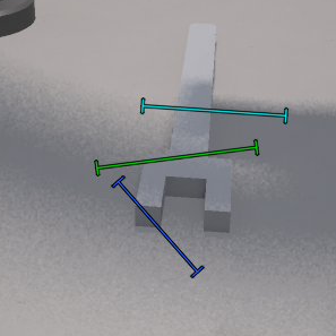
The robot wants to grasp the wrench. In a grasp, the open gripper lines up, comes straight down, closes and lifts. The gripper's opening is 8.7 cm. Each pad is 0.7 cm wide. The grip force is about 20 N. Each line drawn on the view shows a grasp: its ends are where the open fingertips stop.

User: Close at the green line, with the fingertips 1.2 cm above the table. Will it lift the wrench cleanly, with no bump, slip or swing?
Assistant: No.
